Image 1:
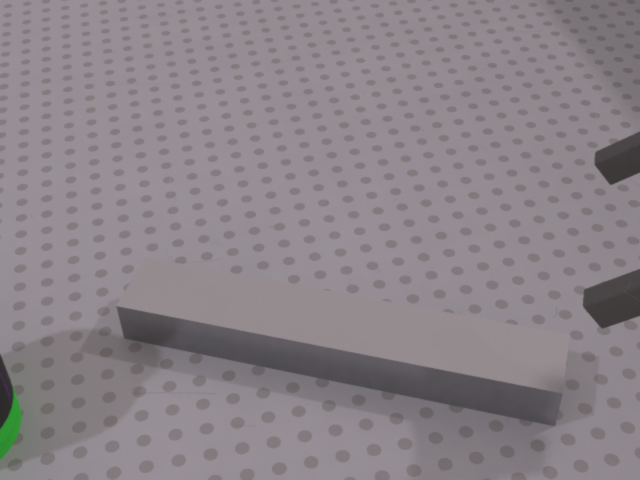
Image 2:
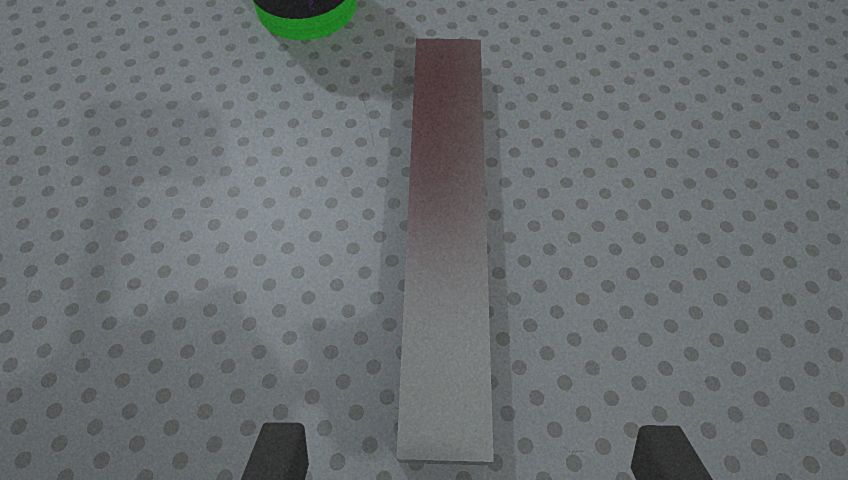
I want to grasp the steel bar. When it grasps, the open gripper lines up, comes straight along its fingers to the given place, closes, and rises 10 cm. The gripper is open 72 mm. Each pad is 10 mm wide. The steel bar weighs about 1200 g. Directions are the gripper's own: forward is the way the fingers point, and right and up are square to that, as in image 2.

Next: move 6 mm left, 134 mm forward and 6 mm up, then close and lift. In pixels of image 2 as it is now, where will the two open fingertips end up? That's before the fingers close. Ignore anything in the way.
(355, 209) and (514, 210)

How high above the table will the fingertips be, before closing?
14 mm

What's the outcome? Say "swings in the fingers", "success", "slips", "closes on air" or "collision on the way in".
success

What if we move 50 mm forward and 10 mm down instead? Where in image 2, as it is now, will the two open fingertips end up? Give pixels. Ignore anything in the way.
(344, 346) and (571, 348)

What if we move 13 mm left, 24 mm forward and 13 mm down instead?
(281, 412) and (545, 414)

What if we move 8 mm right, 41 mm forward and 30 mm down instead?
(368, 418) and (596, 419)

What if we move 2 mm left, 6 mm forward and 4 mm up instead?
(305, 409) and (619, 411)
